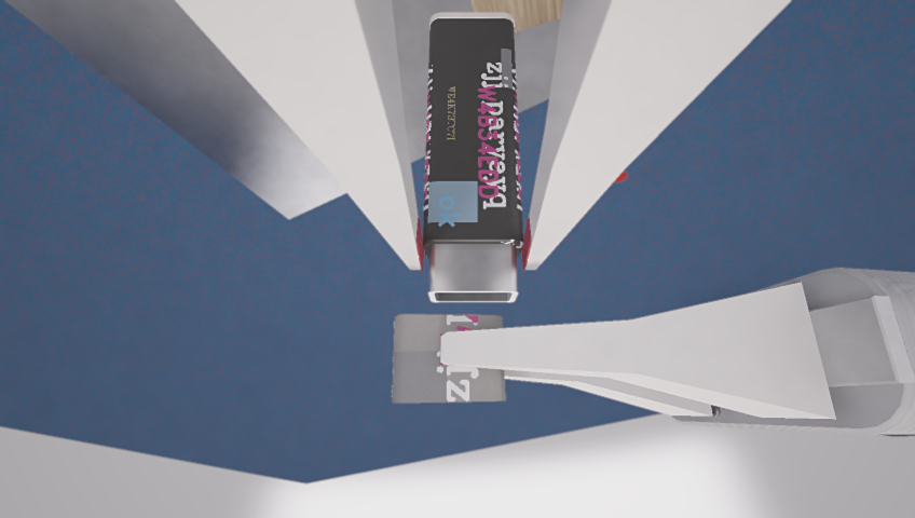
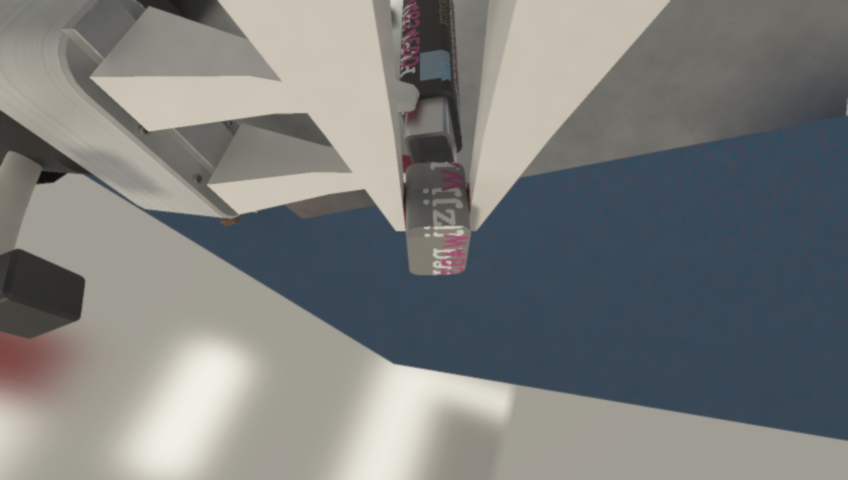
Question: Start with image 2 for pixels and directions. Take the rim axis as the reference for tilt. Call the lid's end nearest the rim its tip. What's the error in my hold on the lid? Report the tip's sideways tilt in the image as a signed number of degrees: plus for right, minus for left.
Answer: -2°
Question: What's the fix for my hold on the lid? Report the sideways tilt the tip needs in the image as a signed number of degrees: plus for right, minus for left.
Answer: 2°
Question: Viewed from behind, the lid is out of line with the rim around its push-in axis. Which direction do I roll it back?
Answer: Counterclockwise
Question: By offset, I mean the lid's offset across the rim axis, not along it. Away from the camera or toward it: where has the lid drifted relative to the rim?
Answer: Away from it
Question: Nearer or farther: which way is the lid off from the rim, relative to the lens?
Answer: Farther
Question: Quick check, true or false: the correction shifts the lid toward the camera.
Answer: True
